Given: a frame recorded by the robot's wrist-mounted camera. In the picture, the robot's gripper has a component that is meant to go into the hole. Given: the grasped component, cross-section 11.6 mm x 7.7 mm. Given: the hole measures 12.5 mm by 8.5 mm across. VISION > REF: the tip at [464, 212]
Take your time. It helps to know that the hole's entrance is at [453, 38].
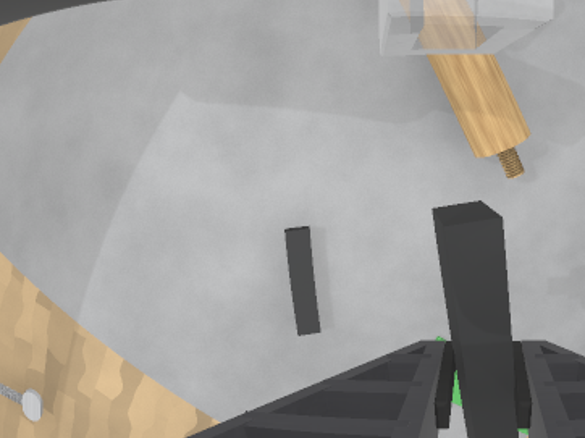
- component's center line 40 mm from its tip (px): [489, 426]
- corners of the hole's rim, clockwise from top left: [424, 25], [504, 26], [475, 49], [411, 50]
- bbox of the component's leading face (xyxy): [431, 200, 502, 226]
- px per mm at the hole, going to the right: 8.6
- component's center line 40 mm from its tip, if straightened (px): [476, 436]
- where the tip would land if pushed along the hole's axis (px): [458, 49]

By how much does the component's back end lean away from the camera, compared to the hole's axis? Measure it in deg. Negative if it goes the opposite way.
3

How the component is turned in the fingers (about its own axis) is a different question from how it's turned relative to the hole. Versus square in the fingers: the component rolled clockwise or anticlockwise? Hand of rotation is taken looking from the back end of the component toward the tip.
clockwise

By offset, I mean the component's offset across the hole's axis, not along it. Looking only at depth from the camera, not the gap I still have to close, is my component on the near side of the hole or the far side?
It's on the far side.

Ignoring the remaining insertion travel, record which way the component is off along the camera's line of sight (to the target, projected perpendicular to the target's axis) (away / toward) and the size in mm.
Away, 6.8 mm

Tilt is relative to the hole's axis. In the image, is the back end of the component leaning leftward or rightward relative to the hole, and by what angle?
Rightward, 4°

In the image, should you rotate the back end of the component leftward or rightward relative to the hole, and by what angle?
Leftward, 4°
